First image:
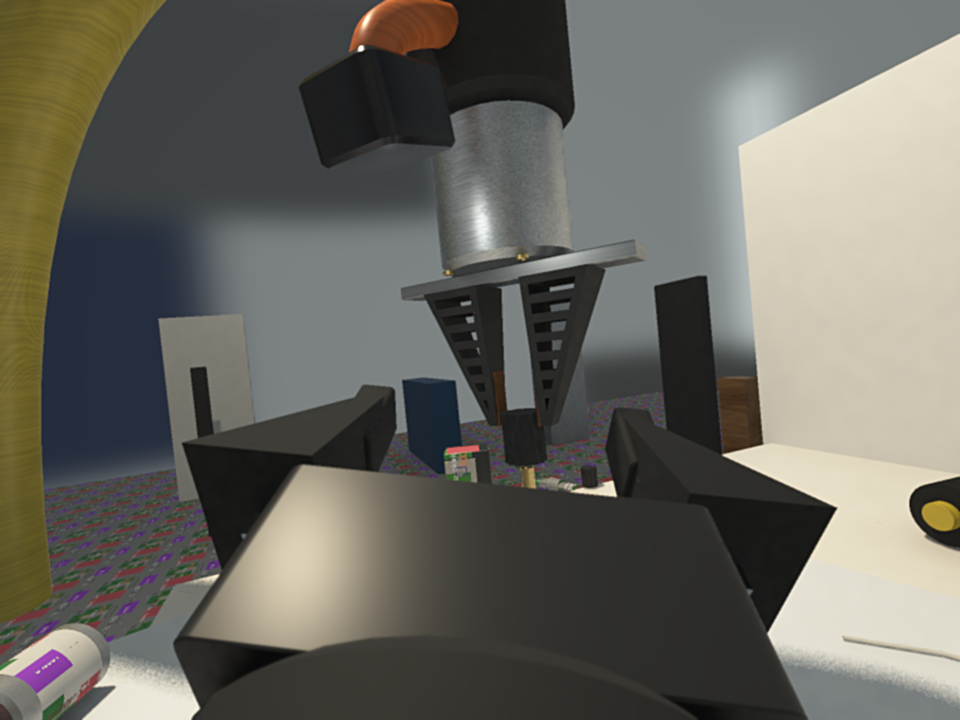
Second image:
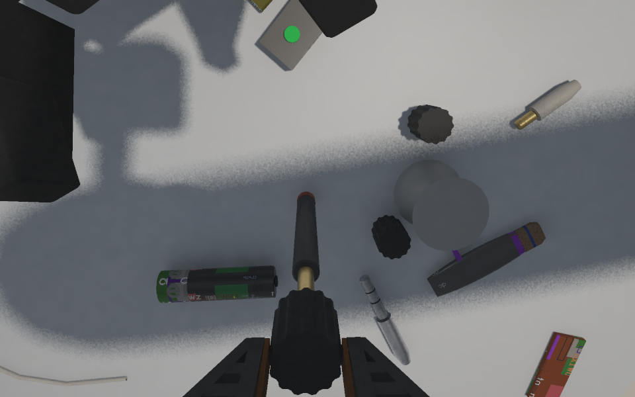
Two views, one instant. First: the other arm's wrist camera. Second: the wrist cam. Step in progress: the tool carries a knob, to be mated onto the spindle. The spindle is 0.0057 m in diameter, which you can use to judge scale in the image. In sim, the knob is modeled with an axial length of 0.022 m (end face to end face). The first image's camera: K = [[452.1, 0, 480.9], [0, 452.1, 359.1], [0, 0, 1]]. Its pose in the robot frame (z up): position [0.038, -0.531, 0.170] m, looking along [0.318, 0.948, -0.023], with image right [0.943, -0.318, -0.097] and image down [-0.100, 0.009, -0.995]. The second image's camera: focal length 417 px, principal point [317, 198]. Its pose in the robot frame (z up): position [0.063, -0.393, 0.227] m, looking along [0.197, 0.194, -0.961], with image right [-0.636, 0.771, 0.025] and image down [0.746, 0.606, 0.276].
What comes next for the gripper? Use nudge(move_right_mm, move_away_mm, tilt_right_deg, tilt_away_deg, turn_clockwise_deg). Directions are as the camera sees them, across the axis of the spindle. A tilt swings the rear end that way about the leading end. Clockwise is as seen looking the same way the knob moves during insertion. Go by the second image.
nudge(0.0, 0.0, 0, 0, 0)
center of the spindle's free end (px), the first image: [526, 465]
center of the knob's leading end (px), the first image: [526, 460]
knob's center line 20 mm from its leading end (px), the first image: [521, 414]
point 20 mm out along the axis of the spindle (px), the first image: [522, 419]
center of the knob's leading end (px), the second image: [305, 315]
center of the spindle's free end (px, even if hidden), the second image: [305, 311]
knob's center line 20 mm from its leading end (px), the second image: [305, 360]
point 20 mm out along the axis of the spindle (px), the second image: [305, 354]
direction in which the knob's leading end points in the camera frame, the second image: [-0.03, -0.27, 0.96]
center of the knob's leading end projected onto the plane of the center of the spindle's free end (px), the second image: [305, 311]
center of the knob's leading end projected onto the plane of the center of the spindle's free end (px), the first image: [526, 465]
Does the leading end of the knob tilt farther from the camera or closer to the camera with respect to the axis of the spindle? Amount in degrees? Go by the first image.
0°
